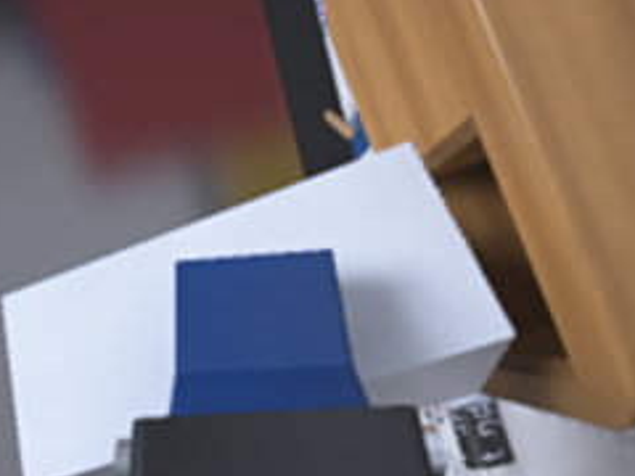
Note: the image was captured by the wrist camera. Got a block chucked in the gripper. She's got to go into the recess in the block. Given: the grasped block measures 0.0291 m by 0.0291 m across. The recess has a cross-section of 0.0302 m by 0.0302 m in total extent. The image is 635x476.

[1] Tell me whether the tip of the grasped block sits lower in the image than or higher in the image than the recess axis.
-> Lower

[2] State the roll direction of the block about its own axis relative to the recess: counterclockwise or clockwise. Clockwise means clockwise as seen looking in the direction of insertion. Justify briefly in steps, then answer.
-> Across its tip, its midline runs from [407, 195] to [495, 368]
Matched to the recess, that would run from [411, 182] to [485, 371]
So it's rolled about 22° counterclockwise
Answer: Counterclockwise

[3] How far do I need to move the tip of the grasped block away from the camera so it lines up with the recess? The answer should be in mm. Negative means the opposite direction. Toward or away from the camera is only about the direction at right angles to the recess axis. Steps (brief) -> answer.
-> Tip at [447, 275], recess at [467, 261]
Gap along the axis ≈ 4.0 mm
Pushed straight in, it lands at [474, 266]
Its miss has a component of 4.6 px towards the camera
Scale that way ≈ 2.81 px/mm
Offset = 4.6 / 2.81 = 1.6 mm
Answer: +1.6

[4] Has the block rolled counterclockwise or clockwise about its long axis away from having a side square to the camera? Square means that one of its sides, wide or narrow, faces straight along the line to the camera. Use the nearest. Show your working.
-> Across its tip, its midline runs from [407, 195] to [495, 368]
Square to the camera, that would run from [410, 183] to [486, 371]
So it's rolled about 20° counterclockwise
Answer: Counterclockwise

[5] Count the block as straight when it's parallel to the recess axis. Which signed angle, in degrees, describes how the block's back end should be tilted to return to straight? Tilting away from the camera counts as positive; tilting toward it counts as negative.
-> -6°

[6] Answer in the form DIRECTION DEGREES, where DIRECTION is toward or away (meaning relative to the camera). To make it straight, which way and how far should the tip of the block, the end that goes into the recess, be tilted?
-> away 6
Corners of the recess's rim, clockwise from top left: [401, 188], [470, 134], [563, 366], [465, 353]
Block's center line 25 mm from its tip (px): [282, 331]
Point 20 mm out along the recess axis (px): [337, 306]
